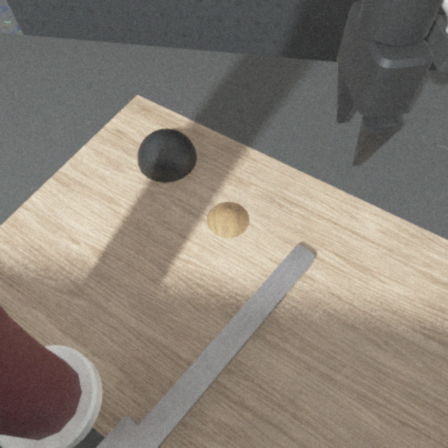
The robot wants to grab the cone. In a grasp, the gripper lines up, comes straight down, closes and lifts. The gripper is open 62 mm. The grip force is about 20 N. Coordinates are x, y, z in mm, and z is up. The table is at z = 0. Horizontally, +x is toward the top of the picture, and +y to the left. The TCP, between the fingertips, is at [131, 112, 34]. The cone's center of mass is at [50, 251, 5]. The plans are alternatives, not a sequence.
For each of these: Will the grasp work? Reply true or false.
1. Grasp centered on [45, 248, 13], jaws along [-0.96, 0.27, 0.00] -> false
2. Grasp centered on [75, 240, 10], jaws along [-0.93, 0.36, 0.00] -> false
